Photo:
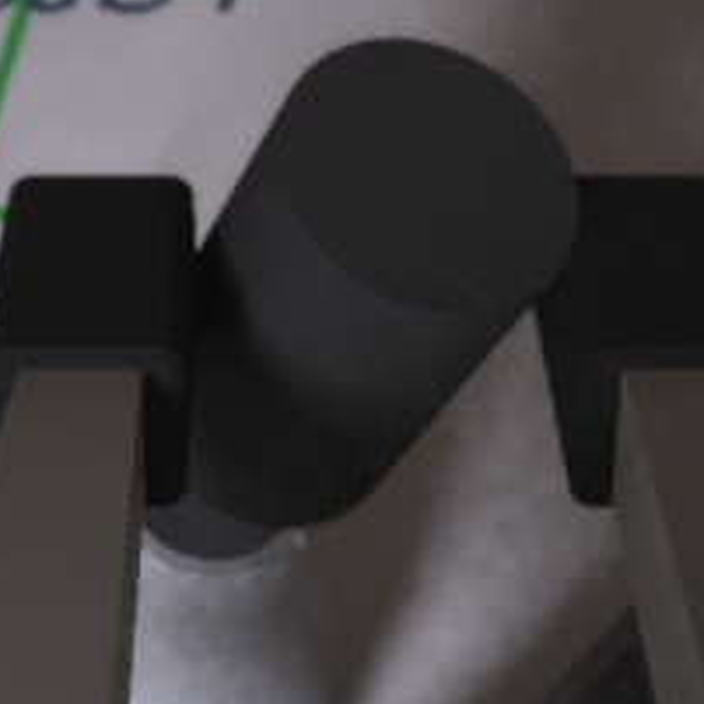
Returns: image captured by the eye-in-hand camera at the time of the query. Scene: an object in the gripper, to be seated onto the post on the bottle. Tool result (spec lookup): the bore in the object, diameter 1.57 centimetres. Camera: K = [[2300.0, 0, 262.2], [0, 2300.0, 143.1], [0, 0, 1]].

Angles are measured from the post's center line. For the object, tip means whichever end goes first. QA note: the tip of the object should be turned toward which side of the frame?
Right
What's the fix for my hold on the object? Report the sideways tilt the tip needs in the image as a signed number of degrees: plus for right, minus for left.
9°
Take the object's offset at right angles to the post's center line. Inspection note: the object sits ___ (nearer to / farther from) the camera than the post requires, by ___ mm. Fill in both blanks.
Farther from, 1.9 mm
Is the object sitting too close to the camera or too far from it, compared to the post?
Too far
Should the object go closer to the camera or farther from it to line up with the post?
Closer
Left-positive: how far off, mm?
-2.1 mm
